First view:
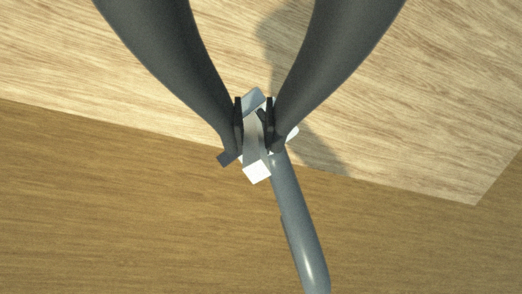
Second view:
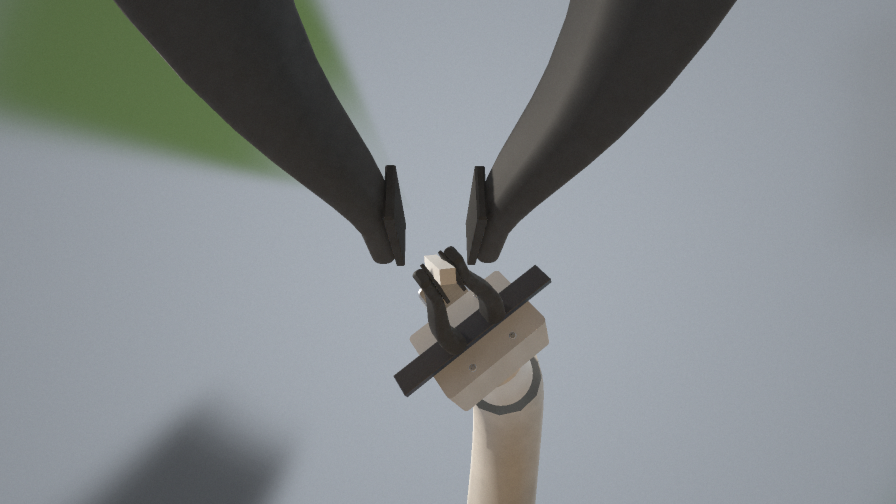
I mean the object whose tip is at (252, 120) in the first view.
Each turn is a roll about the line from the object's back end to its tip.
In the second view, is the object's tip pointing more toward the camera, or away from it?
Toward

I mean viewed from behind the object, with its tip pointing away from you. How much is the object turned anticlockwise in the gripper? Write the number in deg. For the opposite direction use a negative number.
31
